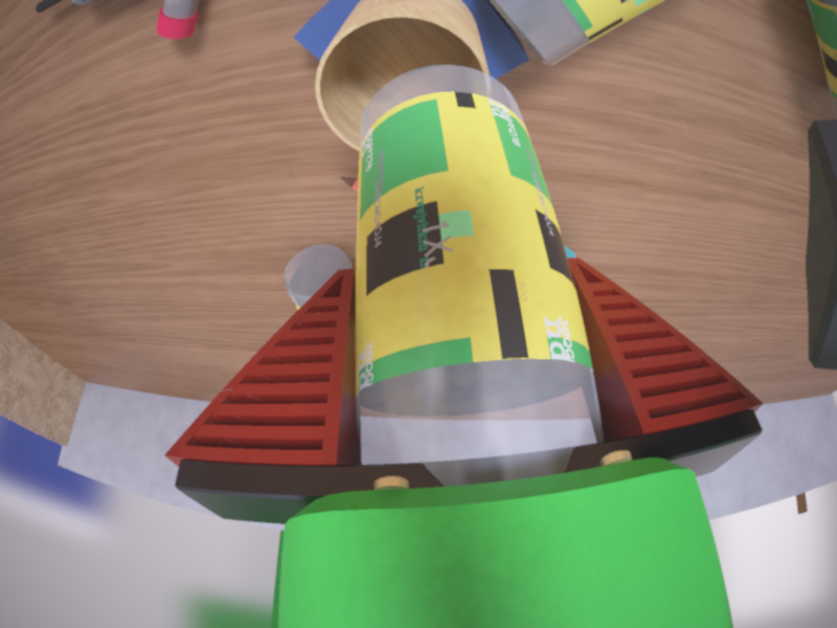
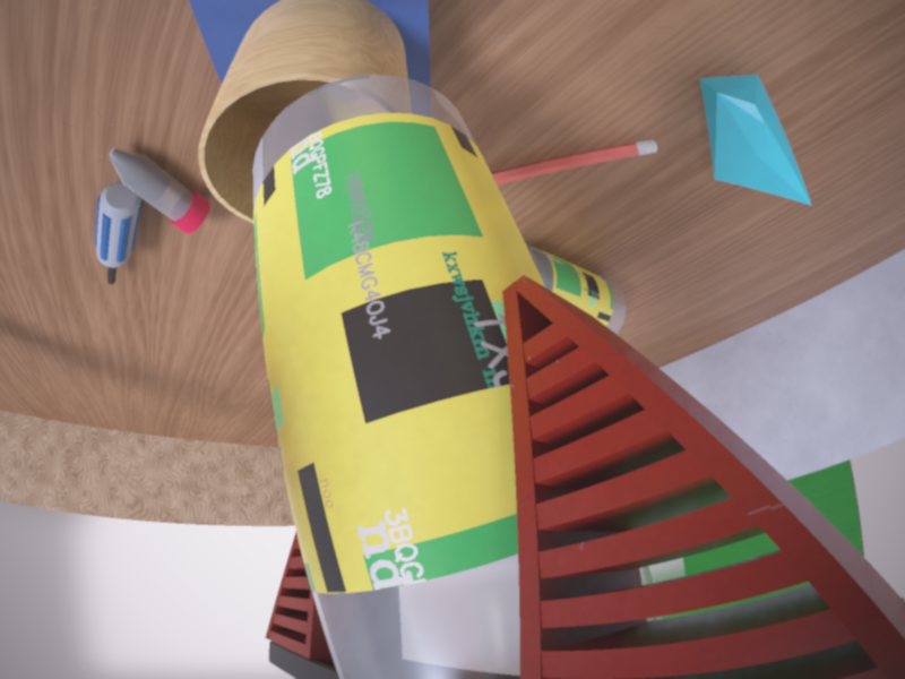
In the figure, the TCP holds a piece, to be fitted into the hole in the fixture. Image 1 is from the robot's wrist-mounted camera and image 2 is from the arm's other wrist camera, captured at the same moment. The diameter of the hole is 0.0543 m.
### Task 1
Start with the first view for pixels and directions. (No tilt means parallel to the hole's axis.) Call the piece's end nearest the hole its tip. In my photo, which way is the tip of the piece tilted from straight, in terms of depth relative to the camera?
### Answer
Toward the camera
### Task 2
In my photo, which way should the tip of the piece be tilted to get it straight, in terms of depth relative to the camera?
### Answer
Away from the camera
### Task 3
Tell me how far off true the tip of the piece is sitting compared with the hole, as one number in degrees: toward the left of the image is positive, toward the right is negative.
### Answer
7°
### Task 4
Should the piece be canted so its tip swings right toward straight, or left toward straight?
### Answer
Right
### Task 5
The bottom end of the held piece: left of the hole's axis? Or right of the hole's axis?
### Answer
Right
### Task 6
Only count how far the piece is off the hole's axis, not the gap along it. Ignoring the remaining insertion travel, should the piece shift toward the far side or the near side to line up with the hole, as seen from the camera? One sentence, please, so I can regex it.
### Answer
It should shift toward the near side.
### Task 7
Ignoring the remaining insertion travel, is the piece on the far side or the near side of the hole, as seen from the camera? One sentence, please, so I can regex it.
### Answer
It is on the far side.
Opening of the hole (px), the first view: (402, 94)
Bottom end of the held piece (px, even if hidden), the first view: (441, 128)
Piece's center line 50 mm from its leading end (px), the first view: (459, 256)
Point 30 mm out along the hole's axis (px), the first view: (394, 144)
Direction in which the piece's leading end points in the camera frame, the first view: [-0.05, -0.91, 0.41]
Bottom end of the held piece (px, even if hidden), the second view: (362, 163)
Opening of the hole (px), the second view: (305, 167)
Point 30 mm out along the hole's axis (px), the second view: (296, 262)
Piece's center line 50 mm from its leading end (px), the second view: (412, 350)
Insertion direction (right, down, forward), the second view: [-0.11, -0.91, 0.40]
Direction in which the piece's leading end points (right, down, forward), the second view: [-0.28, -0.88, 0.38]
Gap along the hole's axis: 5.8 mm
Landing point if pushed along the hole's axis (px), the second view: (362, 147)
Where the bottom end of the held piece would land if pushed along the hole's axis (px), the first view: (441, 119)
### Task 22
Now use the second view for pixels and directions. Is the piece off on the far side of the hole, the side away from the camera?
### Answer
No
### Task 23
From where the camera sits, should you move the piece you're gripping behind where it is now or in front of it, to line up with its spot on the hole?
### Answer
Behind
